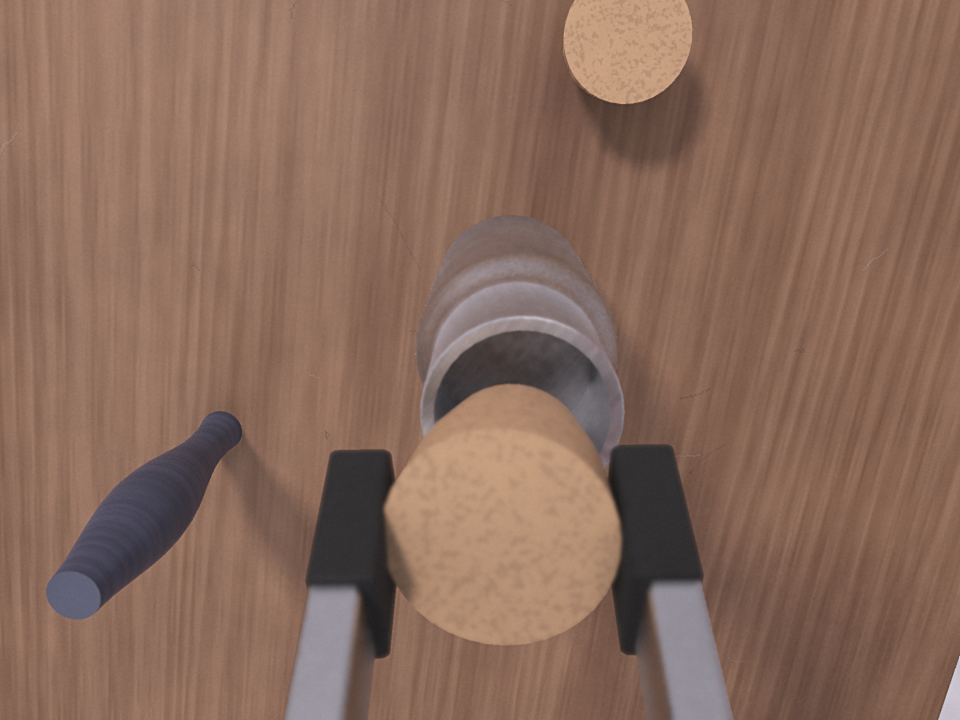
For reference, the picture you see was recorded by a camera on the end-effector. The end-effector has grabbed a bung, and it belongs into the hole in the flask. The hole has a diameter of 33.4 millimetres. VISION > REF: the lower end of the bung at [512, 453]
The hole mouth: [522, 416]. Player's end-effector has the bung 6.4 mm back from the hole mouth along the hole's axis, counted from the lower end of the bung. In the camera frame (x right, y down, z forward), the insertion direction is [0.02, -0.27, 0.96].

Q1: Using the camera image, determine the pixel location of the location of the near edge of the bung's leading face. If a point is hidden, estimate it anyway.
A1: [507, 384]
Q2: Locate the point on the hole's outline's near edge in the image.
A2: [516, 330]
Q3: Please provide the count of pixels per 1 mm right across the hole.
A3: 5.3
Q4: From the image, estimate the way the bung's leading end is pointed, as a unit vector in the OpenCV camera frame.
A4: [0.09, -0.27, 0.96]
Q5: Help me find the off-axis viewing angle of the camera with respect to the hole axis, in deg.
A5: 20
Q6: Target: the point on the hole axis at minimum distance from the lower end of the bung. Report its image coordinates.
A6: [523, 428]
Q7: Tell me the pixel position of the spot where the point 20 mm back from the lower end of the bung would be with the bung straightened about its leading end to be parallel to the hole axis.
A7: [514, 501]
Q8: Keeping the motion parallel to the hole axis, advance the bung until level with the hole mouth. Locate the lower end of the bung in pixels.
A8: [511, 440]
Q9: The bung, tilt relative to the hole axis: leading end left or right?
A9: Right
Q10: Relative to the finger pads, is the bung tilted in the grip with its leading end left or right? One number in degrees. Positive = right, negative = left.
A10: 4
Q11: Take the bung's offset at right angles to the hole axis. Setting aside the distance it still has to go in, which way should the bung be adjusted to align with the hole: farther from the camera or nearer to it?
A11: Nearer
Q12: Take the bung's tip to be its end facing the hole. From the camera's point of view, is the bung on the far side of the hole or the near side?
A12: The far side
